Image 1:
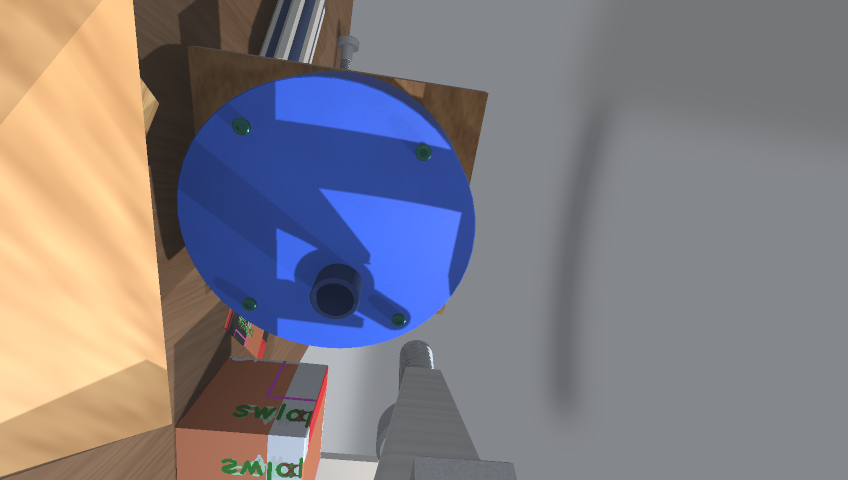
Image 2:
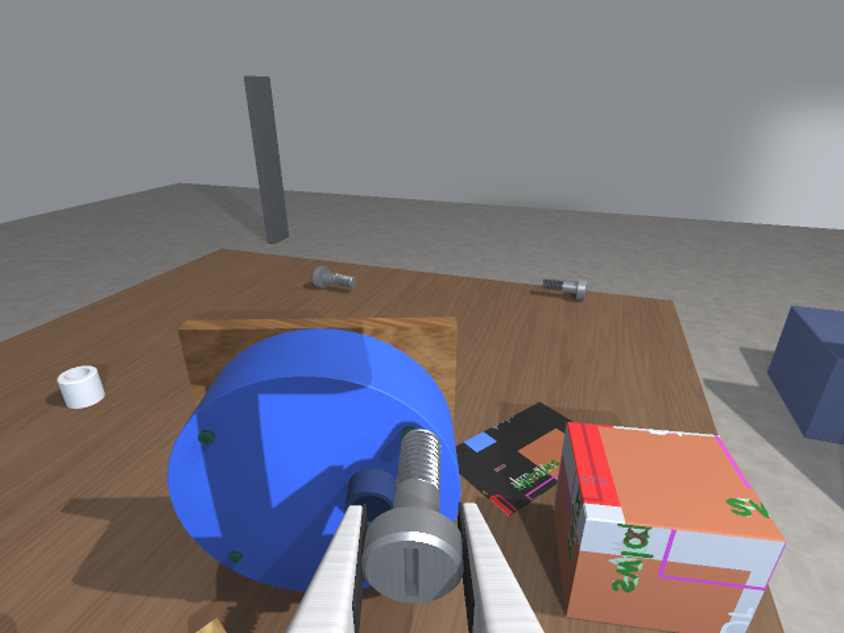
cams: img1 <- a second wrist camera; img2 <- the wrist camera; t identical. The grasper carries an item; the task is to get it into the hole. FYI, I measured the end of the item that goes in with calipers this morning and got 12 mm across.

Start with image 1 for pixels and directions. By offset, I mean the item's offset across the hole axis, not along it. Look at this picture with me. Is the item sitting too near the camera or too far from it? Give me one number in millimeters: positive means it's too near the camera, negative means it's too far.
-16.5 mm

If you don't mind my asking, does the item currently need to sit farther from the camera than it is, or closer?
closer

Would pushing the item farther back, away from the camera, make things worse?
Yes

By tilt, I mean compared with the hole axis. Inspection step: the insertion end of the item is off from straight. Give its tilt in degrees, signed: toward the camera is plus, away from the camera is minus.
-4°

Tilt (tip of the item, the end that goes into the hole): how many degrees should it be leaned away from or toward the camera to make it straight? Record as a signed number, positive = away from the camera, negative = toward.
-4°

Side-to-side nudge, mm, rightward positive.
-31.1 mm
